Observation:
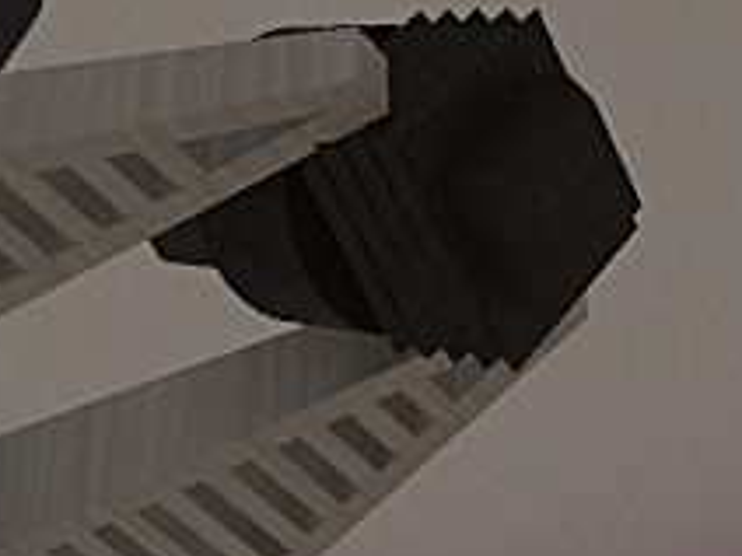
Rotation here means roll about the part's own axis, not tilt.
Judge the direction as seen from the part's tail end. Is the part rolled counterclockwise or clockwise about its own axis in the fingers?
counterclockwise
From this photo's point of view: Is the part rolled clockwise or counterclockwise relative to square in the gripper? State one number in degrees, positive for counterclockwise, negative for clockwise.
-19
